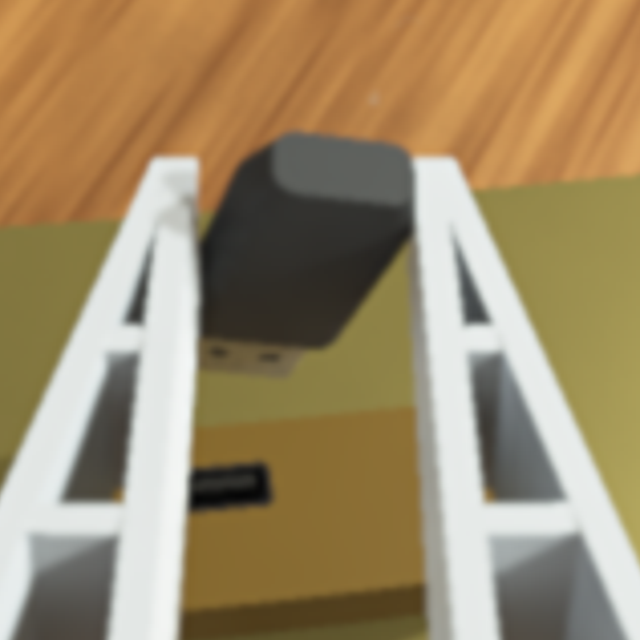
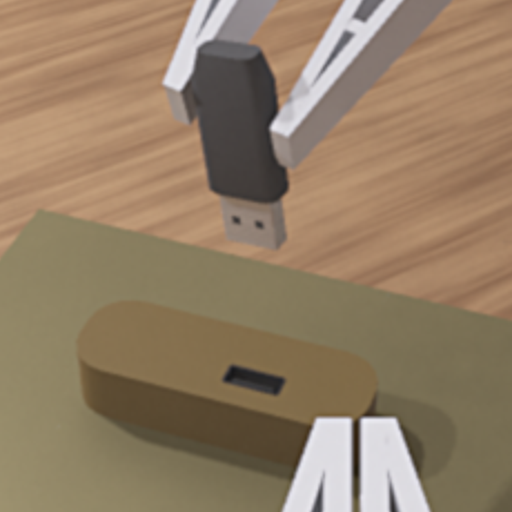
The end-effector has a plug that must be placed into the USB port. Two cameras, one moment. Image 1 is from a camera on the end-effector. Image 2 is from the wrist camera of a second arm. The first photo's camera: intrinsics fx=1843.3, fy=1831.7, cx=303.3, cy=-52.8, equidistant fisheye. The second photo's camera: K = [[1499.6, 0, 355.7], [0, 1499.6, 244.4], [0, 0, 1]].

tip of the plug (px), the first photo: (231, 354)
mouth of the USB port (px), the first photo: (217, 488)
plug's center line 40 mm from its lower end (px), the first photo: (335, 184)
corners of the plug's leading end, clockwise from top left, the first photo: (175, 329), (287, 340), (287, 380), (174, 368)
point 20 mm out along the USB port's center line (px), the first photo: (229, 428)
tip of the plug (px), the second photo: (256, 240)
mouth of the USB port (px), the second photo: (254, 380)
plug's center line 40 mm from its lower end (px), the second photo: (230, 63)
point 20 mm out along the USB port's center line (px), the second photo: (252, 313)
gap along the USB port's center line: 41 mm
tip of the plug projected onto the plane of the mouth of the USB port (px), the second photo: (258, 381)
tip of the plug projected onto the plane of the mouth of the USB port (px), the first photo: (208, 488)

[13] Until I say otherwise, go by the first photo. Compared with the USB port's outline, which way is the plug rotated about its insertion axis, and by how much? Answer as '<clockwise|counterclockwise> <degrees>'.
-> clockwise 8

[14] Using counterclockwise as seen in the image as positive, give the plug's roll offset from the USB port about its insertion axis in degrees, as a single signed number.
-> -8
